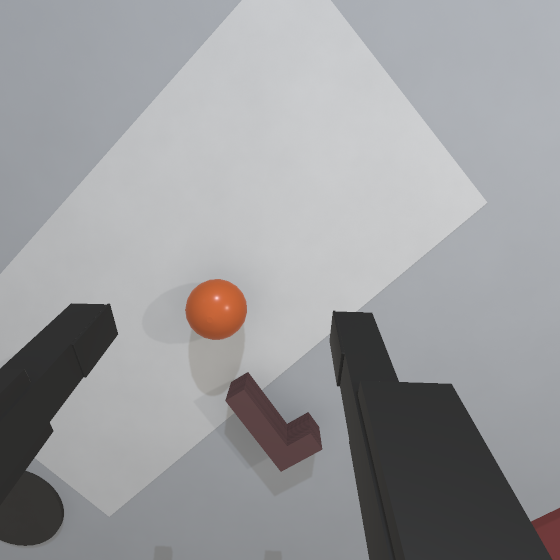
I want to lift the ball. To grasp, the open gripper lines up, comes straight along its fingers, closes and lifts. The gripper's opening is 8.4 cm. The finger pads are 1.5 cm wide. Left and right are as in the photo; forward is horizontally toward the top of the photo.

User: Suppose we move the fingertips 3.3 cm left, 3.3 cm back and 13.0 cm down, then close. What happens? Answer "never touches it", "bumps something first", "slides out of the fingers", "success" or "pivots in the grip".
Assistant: success

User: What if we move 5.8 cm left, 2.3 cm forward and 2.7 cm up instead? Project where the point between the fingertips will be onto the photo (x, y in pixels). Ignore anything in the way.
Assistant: [5, 280]

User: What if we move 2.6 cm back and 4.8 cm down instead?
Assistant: [241, 335]

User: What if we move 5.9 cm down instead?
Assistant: [242, 284]

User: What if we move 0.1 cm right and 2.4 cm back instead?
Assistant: [227, 378]

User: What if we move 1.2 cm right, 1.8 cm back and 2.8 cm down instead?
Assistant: [259, 337]

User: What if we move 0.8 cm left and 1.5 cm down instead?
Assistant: [211, 310]

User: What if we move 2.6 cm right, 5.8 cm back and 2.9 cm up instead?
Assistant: [288, 514]
